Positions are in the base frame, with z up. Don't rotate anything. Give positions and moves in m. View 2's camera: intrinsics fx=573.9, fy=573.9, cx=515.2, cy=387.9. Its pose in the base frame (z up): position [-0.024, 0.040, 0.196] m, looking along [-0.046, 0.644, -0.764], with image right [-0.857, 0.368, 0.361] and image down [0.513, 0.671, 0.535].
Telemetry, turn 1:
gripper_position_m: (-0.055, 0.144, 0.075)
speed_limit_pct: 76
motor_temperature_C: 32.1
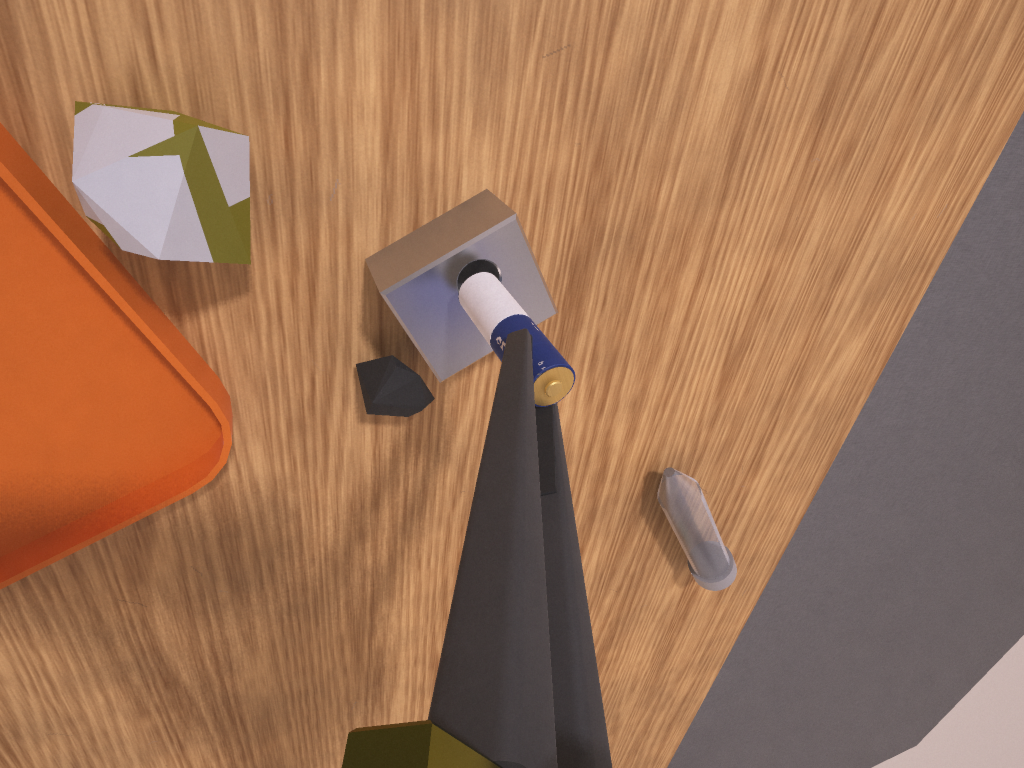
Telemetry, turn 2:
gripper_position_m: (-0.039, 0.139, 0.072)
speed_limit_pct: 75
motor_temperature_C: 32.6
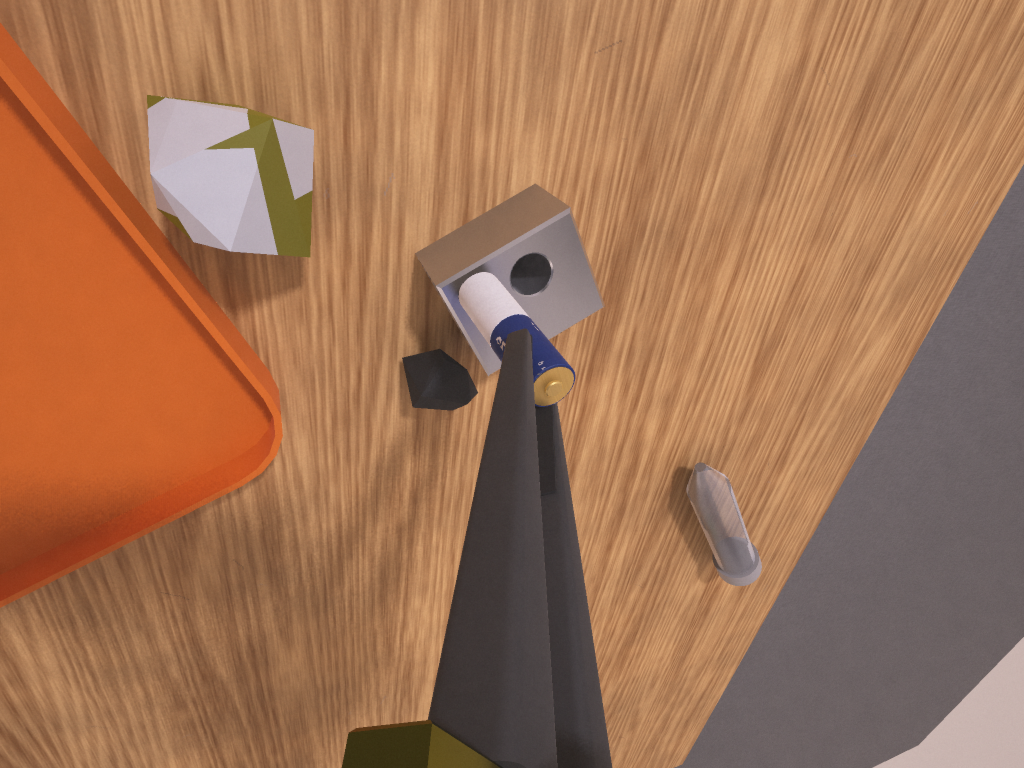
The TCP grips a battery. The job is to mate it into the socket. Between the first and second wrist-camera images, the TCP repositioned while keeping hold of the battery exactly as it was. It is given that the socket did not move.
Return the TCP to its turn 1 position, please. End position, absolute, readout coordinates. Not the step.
(-0.055, 0.144, 0.075)
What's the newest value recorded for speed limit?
75%
